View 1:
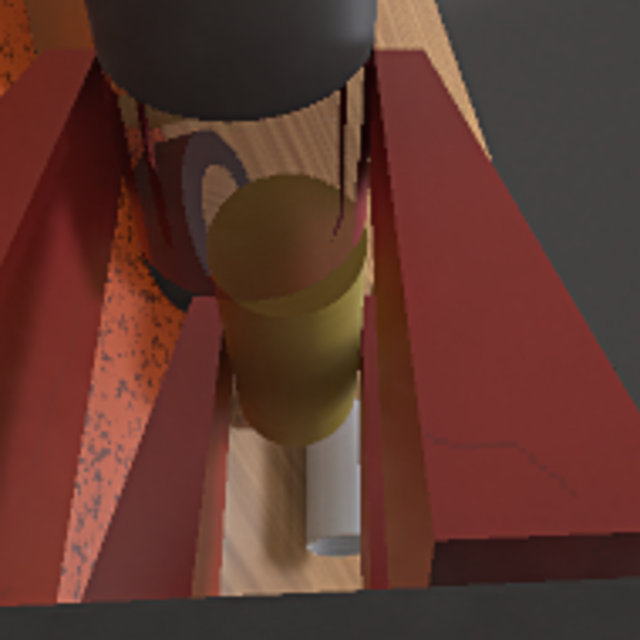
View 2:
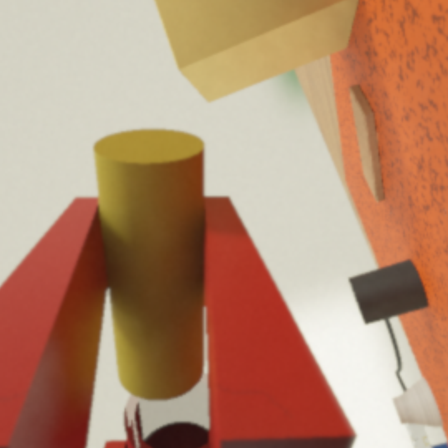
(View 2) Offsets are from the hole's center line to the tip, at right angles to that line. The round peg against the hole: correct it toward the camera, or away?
toward the camera

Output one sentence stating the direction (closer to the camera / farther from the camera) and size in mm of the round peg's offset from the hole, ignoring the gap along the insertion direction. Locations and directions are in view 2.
The round peg is 4 mm farther from the camera.

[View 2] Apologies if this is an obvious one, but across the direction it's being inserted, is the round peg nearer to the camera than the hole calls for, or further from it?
further

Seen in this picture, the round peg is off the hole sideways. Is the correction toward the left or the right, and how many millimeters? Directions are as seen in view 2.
Toward the right, 3 mm

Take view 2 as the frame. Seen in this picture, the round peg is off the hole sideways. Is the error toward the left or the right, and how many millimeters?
Toward the left, 3 mm

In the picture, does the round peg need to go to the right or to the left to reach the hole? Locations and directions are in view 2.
It needs to go to the right.

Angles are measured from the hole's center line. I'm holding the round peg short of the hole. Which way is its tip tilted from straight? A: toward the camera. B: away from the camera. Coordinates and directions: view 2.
A

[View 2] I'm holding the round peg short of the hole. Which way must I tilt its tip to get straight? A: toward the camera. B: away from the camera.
B
